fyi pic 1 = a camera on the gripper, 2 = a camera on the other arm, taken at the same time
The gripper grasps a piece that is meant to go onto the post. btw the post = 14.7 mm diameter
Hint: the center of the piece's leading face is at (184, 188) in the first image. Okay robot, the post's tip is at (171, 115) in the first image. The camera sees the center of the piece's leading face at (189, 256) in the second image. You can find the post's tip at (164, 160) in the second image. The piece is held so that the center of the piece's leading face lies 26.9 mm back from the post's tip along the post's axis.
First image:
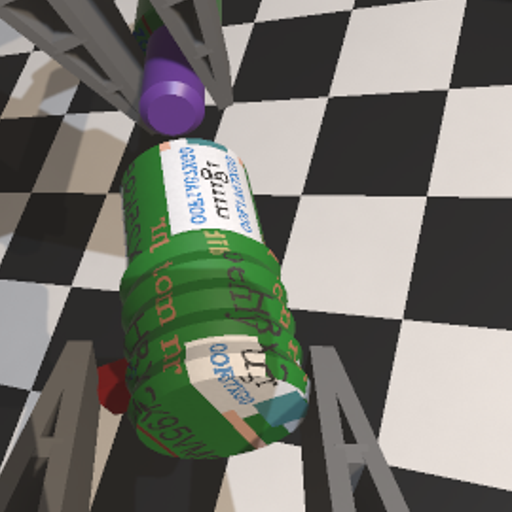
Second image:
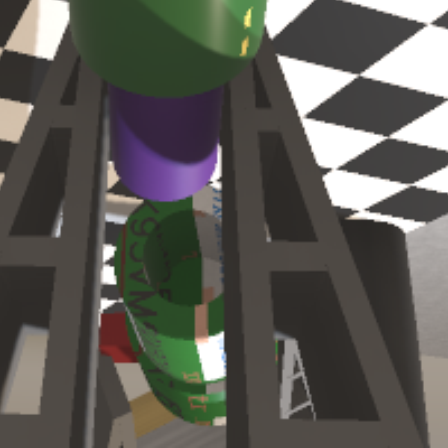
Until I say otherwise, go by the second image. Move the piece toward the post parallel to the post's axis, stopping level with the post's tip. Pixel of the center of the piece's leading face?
(195, 162)
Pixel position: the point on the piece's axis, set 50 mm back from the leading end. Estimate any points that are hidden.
(209, 349)
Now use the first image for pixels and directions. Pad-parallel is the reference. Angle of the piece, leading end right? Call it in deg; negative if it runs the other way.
-8
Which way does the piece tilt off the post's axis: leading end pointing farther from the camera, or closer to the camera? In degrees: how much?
Closer, 2°
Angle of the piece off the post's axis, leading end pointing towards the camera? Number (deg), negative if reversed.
2
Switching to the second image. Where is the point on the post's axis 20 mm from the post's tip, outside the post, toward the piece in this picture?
(163, 232)
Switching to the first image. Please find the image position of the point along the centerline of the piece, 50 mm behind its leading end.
(222, 417)
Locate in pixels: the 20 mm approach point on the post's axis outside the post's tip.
(167, 172)
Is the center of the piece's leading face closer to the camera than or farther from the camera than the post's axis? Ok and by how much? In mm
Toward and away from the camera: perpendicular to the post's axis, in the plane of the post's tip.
Closer, 2.3 mm
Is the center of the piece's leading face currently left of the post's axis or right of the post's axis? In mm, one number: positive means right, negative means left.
3.7
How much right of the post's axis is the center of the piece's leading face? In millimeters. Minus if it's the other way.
3.7
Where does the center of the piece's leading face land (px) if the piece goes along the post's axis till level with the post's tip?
(188, 107)
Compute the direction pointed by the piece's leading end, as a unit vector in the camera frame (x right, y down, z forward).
[-0.13, -0.78, 0.62]
